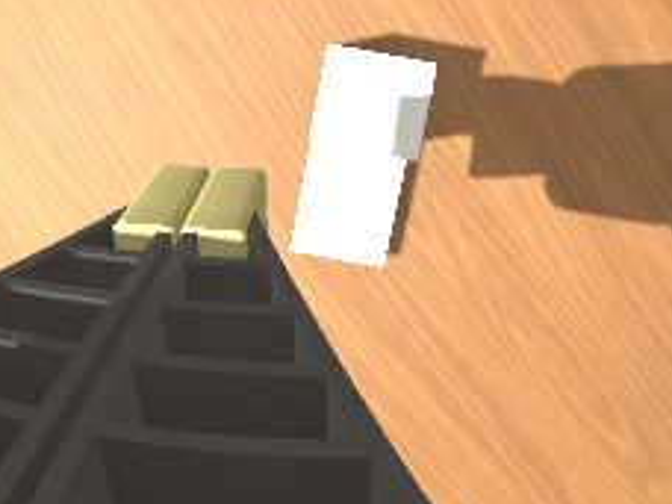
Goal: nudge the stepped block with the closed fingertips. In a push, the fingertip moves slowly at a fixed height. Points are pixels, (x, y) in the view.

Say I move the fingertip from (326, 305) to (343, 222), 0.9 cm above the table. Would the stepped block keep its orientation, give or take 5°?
Yes.
